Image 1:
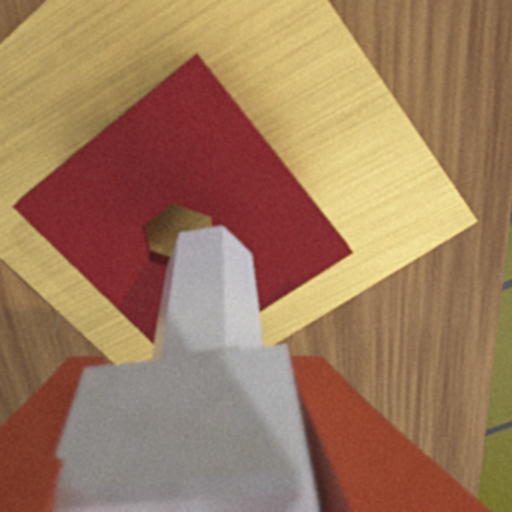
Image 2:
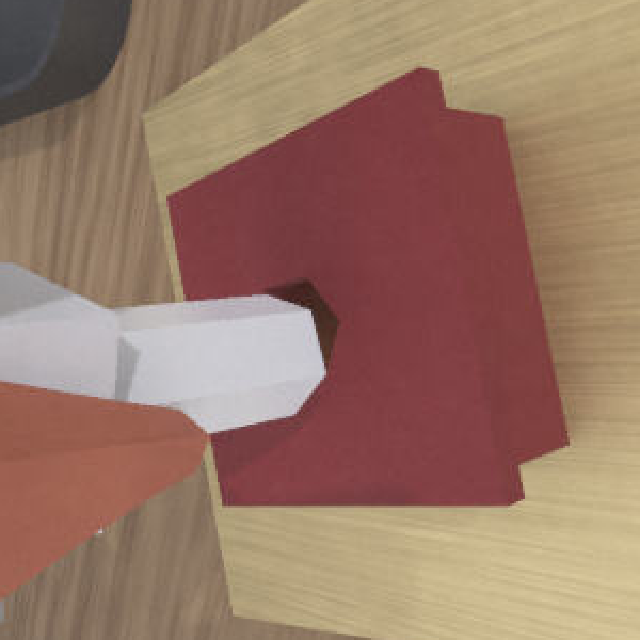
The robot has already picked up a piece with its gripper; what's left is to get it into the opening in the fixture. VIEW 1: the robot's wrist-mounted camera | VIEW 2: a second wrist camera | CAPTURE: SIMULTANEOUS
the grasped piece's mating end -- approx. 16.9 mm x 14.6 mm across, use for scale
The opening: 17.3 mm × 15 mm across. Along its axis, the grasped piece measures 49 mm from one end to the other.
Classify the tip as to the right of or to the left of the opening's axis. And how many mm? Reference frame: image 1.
right, 6.0 mm
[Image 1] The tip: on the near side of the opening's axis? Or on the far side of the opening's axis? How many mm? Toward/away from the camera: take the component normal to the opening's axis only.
near side, 0.7 mm
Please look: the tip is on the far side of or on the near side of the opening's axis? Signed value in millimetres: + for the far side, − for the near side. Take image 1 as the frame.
-0.7
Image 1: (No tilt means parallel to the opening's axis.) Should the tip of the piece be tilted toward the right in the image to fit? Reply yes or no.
no
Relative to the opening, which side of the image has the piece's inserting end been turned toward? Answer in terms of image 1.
Right
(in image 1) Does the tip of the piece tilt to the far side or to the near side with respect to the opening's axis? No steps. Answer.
near side
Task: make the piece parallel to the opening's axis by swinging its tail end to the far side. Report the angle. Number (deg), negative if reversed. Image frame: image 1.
-2.4
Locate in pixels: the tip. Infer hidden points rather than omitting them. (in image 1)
(208, 261)
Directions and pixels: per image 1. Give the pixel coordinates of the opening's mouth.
(179, 239)
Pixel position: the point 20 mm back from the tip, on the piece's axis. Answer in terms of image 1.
(206, 338)
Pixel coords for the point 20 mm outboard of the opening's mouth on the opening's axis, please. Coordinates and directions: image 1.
(176, 298)
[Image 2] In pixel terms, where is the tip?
(280, 354)
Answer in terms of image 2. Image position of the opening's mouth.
(293, 332)
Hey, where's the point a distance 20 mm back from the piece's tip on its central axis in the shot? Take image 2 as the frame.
(160, 372)
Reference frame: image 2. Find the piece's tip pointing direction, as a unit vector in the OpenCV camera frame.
[0.82, -0.12, 0.56]
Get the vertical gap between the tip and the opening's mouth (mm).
9.5 mm
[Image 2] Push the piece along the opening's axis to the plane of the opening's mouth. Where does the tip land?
(324, 347)
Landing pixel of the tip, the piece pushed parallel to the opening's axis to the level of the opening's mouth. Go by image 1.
(207, 236)
